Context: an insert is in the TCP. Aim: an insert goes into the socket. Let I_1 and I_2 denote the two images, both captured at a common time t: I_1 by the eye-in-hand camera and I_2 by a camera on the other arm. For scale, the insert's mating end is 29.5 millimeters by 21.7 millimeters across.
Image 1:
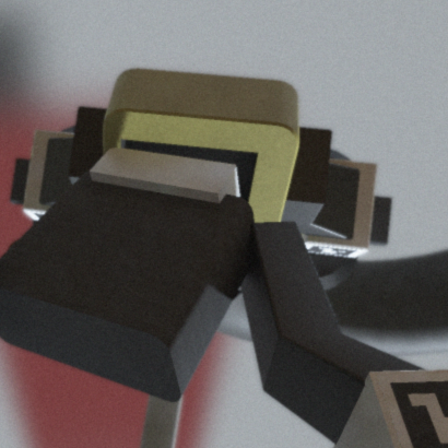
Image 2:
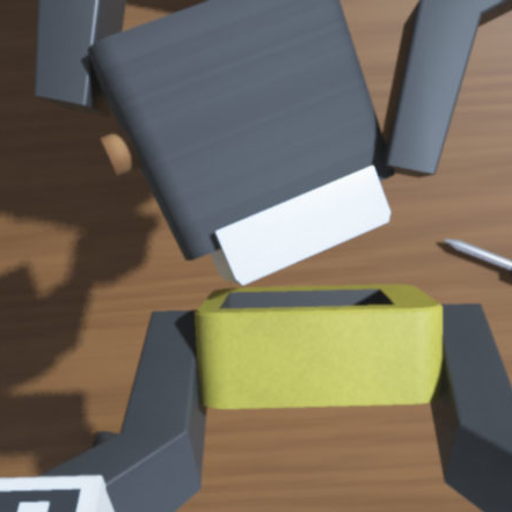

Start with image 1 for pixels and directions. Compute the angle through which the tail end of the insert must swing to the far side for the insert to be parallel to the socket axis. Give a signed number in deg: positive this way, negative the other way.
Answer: -2
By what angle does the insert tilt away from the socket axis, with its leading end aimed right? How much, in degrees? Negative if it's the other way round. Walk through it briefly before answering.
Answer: Leading end at (180, 195)
30 mm back along its center line: (110, 288)
If it were straight, that would be at (164, 301)
The difference has a component of 55.8 px left
At about 5.25 px/mm, that's 55.8 / 5.25 = 10.6 mm
Its tail end leans asin(10.6 / 30) = 21° that way, so its leading end points right
Final answer: 21
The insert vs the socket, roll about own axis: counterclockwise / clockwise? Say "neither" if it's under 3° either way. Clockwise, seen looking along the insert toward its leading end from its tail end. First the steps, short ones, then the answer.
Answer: Across its leading end, its midline runs from (126, 185) to (241, 205)
Matched to the socket, that would run from (124, 173) to (240, 217)
So it's rolled about 14° counterclockwise
Final answer: counterclockwise
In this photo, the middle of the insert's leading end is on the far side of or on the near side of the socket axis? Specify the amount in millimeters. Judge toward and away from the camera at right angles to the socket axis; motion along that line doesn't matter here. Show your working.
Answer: Image 1: leading end at (180, 195), socket at (185, 183)
Image 2: leading end at (302, 252), socket at (306, 298)
Let g be the gap along the axis, d the offset away from image 1's camera, and s the offset to the right in image 1
s ≈ -0.5 mm
In image 1 it looks 2.5 mm out along the axis: 0.66 g + 0.75 d = 2.5
In image 2 it looks 8.4 mm out along the axis: 0.99 g - 0.14 d = 8.4
Solving: g = 8.0 mm, d = -3.7 mm
Final answer: near side, 3.7 mm
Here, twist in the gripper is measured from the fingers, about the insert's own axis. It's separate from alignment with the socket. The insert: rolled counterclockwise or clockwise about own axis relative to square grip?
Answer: counterclockwise
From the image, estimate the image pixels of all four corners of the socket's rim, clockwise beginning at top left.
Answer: (120, 138), (258, 152), (244, 225), (120, 211)
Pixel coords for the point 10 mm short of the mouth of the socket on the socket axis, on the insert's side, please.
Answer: (180, 213)
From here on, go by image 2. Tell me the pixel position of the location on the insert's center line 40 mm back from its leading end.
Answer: (216, 38)
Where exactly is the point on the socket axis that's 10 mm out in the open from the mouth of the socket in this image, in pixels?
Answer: (305, 242)
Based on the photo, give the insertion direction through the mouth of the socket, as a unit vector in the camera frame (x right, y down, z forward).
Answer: [0.02, 0.98, 0.20]
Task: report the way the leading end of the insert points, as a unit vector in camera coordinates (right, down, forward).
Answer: [0.37, 0.90, 0.21]
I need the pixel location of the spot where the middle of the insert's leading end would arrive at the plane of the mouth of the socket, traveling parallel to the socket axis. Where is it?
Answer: (303, 295)
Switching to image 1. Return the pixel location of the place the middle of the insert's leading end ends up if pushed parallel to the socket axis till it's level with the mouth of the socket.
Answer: (184, 171)
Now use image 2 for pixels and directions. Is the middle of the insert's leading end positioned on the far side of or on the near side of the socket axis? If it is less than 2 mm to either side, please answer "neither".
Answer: far side
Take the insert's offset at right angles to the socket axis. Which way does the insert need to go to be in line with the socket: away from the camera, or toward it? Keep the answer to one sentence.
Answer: It needs to go toward the camera.
